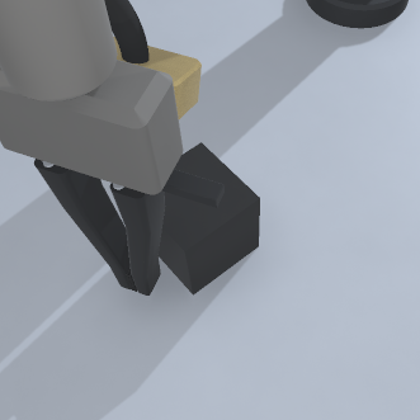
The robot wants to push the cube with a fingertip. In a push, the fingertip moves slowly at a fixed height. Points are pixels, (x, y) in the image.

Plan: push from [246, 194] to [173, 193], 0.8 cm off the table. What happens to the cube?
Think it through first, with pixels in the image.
In the image, it goes mostly left.
The center of mass is at [197, 220]. Projected to the push's height, it's at [199, 236].
The push's line passes above the center of mass.
Pushing left, above the center of mass, turns it counterclockwise.
Answer: It slides, and turns counterclockwise by about 40° (seen from above).
